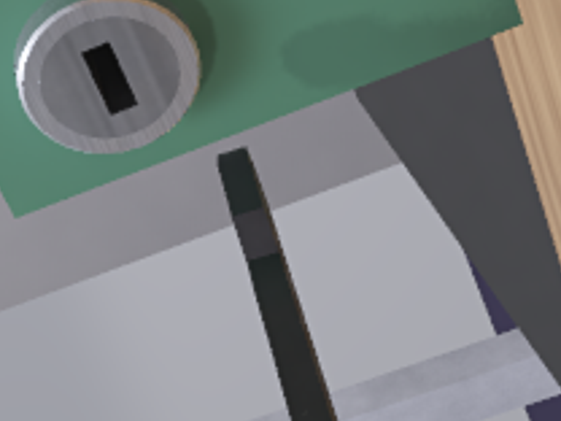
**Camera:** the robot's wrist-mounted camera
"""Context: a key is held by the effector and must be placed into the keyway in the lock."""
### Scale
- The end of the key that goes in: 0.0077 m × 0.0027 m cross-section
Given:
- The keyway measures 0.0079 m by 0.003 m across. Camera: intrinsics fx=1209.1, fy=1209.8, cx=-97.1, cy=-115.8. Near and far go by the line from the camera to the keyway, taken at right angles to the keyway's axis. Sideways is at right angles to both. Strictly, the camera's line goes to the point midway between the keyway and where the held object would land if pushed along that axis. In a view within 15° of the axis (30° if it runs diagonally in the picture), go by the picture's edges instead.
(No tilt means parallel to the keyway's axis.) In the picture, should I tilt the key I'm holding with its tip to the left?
Yes
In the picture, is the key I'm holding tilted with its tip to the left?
No
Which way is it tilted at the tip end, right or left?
right
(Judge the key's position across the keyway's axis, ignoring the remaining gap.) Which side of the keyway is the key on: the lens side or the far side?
the far side
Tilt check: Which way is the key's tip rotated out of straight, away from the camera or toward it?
The tip is rotated 9° toward the camera.
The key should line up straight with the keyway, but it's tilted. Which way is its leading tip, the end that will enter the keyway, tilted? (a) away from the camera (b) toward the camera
b
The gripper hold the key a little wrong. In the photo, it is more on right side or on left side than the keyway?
Right side
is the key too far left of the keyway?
no
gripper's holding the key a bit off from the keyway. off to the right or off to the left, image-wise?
to the right
